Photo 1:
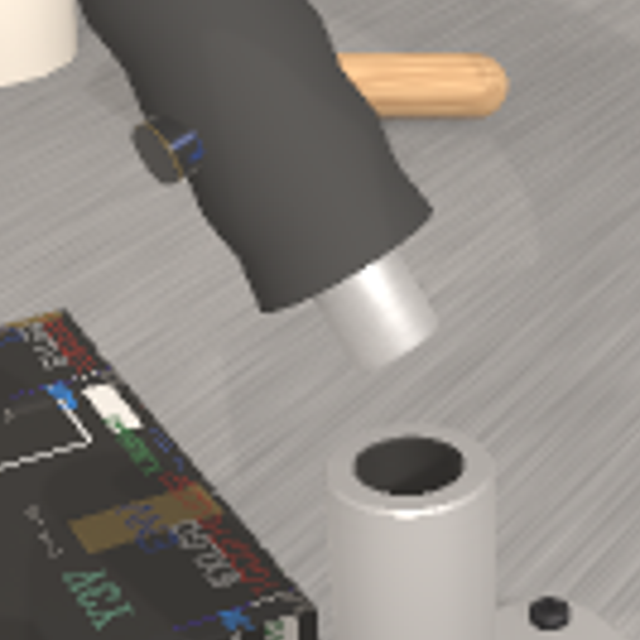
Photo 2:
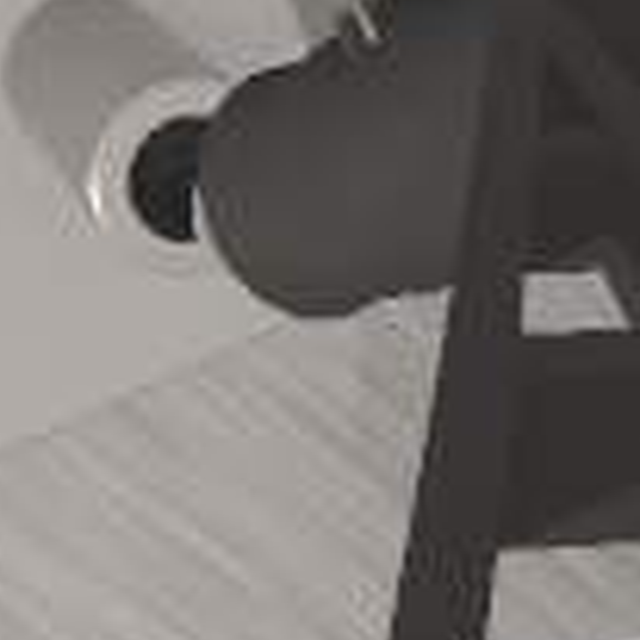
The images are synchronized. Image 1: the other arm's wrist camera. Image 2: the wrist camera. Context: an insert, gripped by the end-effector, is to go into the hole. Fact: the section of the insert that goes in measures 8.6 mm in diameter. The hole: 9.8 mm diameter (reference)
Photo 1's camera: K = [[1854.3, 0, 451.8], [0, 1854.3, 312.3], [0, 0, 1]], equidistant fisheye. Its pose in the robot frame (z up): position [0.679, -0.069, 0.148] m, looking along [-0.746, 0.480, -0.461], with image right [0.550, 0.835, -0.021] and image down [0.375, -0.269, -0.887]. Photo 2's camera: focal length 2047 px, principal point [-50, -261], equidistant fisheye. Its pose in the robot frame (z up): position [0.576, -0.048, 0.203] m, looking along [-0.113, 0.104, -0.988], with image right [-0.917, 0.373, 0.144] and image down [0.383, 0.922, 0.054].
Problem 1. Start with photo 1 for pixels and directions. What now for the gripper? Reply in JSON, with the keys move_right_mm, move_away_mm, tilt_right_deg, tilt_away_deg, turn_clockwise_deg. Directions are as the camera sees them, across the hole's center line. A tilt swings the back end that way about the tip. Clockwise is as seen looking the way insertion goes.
{"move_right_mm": 0.5, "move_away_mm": -0.1, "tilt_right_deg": 28, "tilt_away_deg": -14, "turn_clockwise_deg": 0}
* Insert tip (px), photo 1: [398, 346]
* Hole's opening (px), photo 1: [408, 465]
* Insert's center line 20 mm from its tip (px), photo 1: [283, 153]
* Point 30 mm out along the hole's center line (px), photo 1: [397, 165]
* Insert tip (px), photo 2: [241, 217]
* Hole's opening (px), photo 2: [192, 178]
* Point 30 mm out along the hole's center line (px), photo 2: [315, 301]
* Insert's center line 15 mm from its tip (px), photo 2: [361, 172]
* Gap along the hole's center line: 12.5 mm
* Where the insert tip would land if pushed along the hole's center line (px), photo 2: [195, 172]
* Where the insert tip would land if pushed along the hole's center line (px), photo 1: [402, 464]
